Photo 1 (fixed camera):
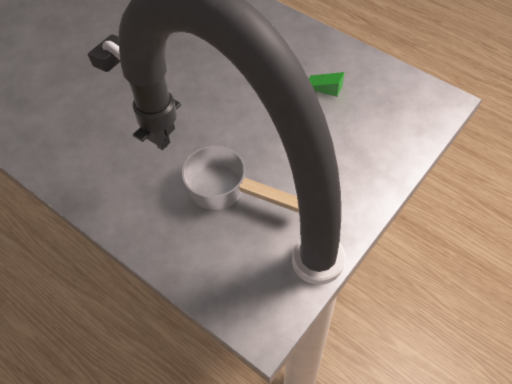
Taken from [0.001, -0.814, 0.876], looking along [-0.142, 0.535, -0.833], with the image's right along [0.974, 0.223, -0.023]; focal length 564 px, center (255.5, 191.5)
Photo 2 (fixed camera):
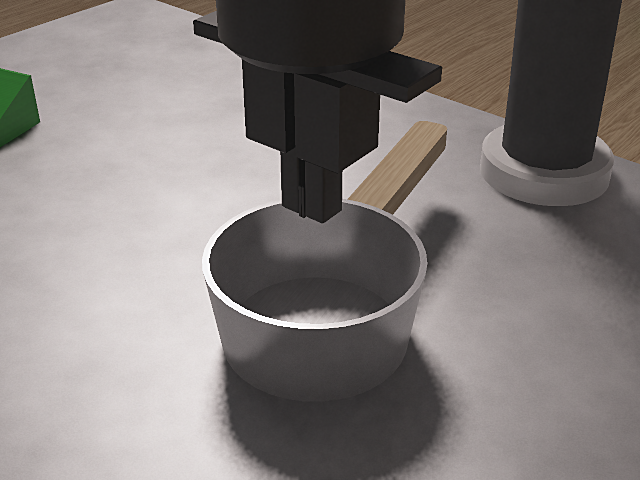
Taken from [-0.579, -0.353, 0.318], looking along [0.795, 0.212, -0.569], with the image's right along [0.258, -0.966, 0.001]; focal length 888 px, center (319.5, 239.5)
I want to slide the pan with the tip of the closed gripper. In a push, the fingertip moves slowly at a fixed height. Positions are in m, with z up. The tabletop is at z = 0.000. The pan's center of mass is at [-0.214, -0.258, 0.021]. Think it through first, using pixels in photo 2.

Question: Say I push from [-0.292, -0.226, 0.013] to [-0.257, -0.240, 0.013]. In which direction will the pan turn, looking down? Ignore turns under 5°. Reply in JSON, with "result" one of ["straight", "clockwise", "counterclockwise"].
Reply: Center of mass: [322, 295]
Path: [217, 394] to [268, 351]
Looking along the push, its line passes 0.001 m left of the center of mass.
That leaves almost no lever to turn it.
Answer: {"result": "straight"}
